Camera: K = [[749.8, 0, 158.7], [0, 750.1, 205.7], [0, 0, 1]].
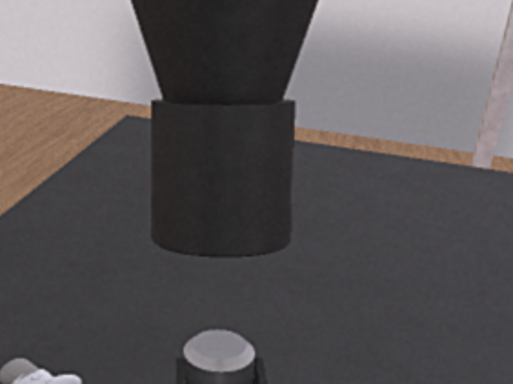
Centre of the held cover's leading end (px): x=220, y=239
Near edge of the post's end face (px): x=218, y=359
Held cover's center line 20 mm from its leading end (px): x=222, y=100
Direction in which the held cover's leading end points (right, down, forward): [0.00, 0.98, 0.19]

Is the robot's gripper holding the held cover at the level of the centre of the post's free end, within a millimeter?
No
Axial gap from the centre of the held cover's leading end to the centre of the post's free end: 16.3 mm
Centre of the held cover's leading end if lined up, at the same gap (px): x=222, y=245
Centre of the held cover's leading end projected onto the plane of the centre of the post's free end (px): x=217, y=337

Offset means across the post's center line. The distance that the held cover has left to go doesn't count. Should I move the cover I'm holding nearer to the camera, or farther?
I should move it nearer.

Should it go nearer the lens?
Yes

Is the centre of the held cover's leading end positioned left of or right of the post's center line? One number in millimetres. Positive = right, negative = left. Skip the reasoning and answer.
-0.3

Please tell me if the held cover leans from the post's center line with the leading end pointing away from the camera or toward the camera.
Toward

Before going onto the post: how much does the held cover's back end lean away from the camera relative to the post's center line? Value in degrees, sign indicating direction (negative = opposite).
11
